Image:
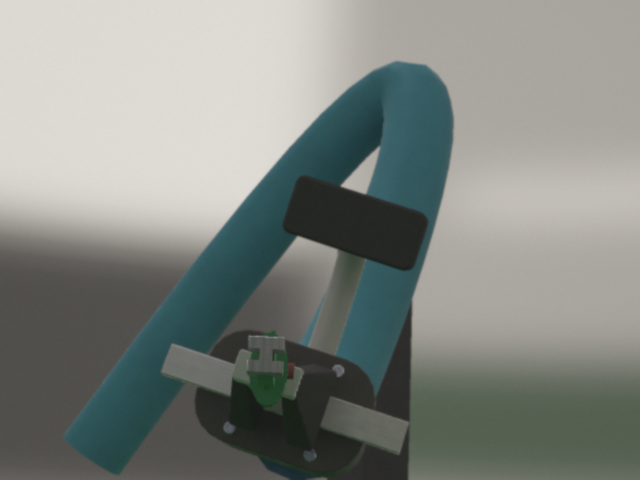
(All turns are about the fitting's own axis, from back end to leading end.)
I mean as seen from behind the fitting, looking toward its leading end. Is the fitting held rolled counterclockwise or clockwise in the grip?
clockwise
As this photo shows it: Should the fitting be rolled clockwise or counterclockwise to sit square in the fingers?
clockwise
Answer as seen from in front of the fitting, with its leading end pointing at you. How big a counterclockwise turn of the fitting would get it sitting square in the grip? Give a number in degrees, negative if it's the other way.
-16
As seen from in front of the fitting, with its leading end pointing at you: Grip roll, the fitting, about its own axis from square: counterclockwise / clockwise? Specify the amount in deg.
counterclockwise, 16 deg
